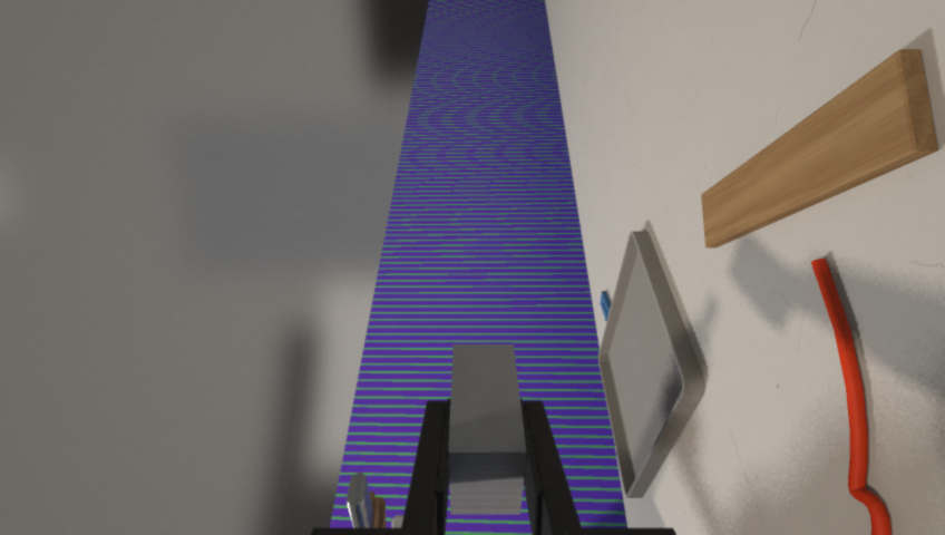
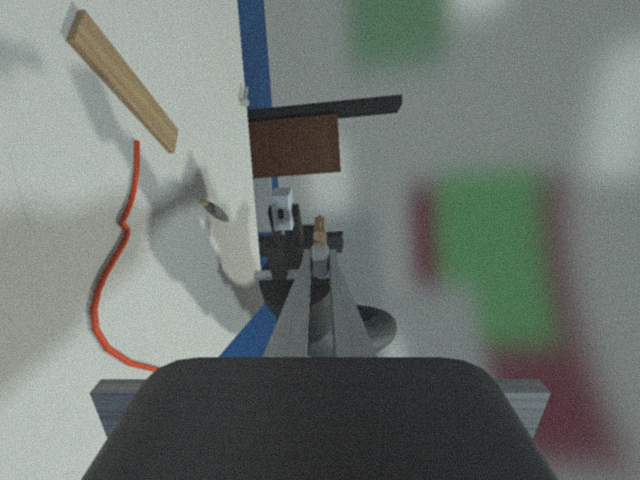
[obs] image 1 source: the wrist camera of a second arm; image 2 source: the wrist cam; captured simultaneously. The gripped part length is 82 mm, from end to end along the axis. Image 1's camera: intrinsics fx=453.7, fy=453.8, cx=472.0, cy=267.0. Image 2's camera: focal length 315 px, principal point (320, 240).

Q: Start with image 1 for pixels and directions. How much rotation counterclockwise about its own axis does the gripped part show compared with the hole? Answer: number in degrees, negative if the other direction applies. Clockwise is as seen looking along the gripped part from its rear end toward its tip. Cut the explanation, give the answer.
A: -3
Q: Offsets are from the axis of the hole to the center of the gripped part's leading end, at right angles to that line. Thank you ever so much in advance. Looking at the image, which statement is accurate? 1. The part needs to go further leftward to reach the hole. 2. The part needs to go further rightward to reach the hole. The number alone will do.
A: 2
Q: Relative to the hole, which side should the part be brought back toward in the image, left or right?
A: Right
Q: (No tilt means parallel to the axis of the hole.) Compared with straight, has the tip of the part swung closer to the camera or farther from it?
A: closer
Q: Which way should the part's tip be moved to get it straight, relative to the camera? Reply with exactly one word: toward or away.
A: away
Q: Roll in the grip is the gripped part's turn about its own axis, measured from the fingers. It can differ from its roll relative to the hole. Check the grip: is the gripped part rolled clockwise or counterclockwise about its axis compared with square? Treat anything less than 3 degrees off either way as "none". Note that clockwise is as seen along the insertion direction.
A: none
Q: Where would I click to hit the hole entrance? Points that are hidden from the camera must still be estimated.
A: (486, 456)
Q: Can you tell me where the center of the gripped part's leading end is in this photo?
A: (356, 488)
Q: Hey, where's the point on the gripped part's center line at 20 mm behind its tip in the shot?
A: (364, 525)
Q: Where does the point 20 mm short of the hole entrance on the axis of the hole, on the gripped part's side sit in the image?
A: (484, 503)
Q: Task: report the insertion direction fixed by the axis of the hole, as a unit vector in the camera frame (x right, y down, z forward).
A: [0.00, -0.85, -0.53]
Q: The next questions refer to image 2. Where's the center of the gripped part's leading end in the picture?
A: (320, 219)
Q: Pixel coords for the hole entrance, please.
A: (280, 214)
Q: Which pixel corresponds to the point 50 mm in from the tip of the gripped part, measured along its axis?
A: (320, 245)
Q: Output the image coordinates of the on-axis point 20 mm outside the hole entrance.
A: (277, 224)
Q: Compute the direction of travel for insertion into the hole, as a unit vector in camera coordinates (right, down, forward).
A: [0.03, -0.46, 0.89]
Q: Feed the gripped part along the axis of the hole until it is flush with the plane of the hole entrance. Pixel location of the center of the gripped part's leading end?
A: (320, 214)
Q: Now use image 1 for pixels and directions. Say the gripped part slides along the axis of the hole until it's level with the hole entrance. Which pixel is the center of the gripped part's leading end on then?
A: (350, 461)
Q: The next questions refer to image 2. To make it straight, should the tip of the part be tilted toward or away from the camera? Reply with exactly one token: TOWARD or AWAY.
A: TOWARD
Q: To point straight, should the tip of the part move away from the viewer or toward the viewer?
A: toward
